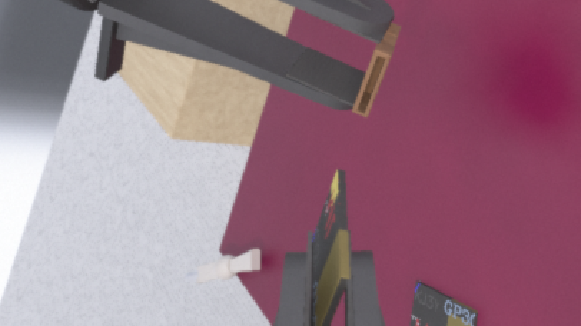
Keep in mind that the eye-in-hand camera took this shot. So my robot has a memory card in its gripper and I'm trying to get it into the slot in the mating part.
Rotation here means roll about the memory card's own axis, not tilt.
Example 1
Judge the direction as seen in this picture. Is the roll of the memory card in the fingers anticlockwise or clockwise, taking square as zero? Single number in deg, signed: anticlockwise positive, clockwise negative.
-16.1
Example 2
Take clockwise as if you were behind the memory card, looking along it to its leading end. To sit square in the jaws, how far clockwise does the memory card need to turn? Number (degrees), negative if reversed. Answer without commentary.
-16.1
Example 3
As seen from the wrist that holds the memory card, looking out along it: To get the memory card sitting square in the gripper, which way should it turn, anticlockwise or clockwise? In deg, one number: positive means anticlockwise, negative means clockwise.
+16.1
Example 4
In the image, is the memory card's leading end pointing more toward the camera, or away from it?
Away
